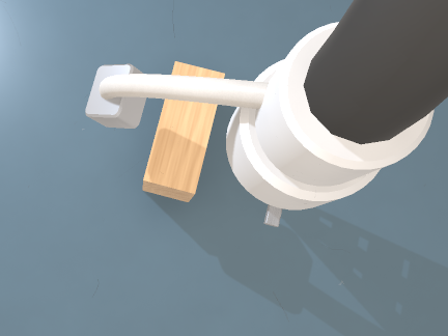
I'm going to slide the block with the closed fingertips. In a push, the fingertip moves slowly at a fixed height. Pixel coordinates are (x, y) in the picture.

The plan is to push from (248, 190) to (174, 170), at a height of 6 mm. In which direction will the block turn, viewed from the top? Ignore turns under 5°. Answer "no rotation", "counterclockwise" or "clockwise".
clockwise
